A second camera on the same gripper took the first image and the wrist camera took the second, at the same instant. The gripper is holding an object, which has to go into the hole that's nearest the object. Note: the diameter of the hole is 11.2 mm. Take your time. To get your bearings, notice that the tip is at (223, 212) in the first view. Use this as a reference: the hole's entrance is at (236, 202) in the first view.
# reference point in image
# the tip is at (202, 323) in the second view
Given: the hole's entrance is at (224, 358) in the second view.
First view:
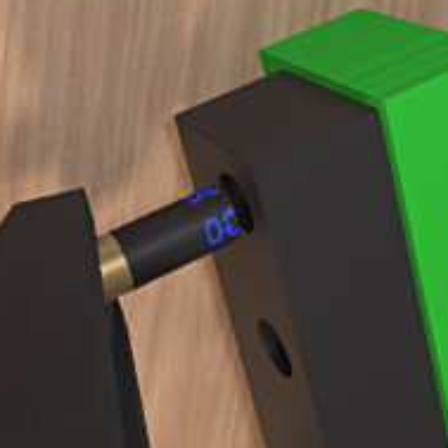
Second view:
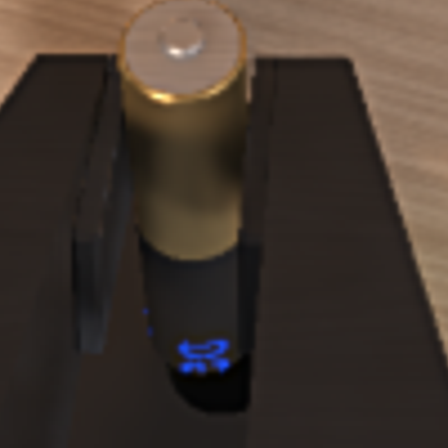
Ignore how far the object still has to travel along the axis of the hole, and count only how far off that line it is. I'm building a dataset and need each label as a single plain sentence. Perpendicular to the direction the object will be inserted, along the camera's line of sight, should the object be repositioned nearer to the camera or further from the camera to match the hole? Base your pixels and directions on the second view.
It should be repositioned nearer to the camera.
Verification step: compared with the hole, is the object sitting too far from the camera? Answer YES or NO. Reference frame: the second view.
YES
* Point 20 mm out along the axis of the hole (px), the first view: (131, 251)
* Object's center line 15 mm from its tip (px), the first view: (147, 248)
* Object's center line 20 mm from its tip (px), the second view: (194, 208)
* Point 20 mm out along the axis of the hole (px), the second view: (218, 245)
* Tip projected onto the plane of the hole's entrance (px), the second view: (203, 332)
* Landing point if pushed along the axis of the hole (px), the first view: (231, 208)
